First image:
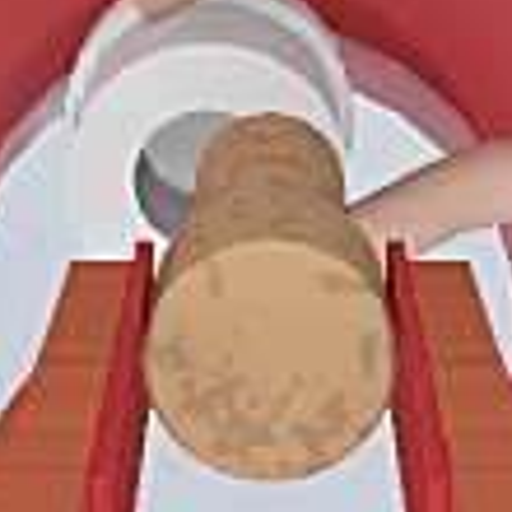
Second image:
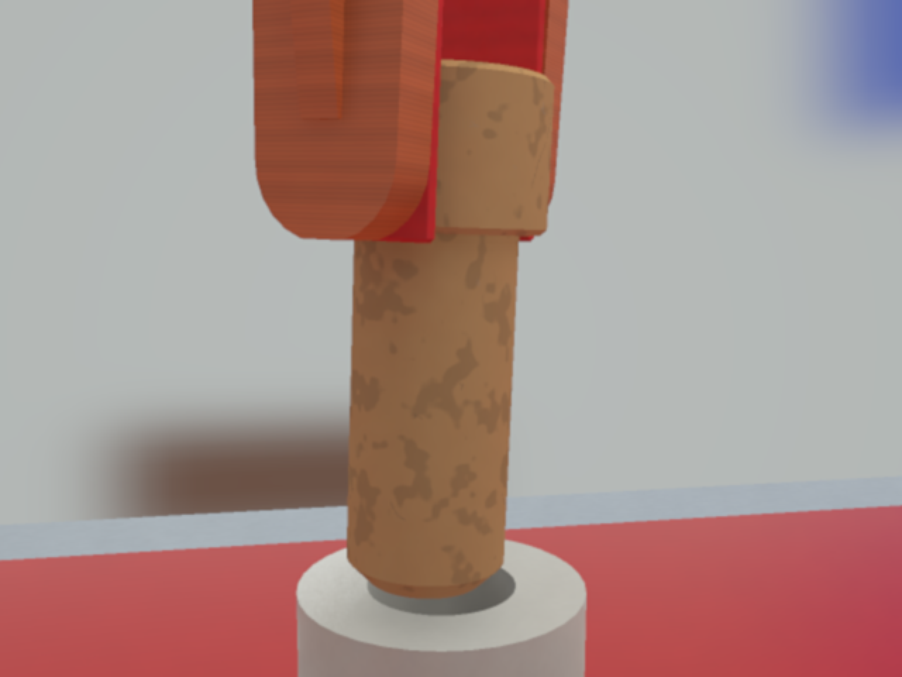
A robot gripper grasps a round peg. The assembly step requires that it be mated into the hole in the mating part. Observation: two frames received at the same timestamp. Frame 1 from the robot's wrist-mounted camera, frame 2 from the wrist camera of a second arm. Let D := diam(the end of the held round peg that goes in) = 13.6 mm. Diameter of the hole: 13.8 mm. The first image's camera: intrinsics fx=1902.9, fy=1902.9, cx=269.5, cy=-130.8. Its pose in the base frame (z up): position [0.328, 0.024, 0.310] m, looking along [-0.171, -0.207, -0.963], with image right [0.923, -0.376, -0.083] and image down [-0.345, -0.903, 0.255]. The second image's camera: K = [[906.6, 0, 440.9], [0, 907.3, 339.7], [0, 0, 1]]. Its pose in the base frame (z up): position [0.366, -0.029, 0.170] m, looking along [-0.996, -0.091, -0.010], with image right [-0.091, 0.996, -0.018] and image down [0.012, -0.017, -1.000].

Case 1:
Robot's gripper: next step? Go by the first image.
Move the round peg 6 mm left and 1 mm away from the camera. Then slide it straight in.
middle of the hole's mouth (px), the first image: [207, 180]
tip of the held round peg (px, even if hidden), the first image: [269, 178]
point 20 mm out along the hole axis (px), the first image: [204, 263]
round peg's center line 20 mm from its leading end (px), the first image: [269, 255]
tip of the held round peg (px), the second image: [424, 575]
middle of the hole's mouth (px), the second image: [441, 583]
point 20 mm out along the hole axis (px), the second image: [441, 371]
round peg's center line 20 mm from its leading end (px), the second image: [432, 345]
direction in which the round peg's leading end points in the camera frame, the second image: [-0.04, 0.99, 0.13]
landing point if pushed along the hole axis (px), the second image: [424, 609]
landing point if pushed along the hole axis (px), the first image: [269, 166]
